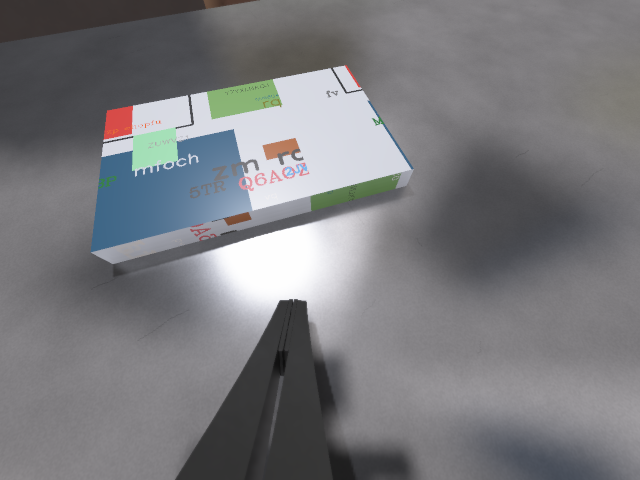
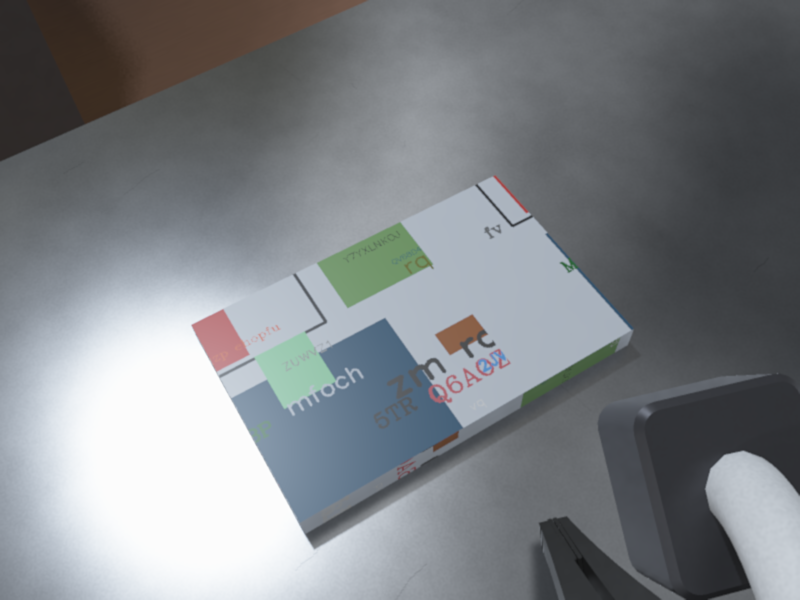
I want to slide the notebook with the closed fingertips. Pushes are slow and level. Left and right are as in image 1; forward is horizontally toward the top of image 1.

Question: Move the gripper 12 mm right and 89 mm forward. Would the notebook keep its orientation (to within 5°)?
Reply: No.

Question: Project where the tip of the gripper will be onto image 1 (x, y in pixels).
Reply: (325, 133)

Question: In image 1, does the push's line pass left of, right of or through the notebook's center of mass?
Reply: Right of it

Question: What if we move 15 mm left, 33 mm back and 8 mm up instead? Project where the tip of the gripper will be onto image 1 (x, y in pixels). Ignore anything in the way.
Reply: (227, 431)

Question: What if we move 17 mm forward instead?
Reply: (296, 264)
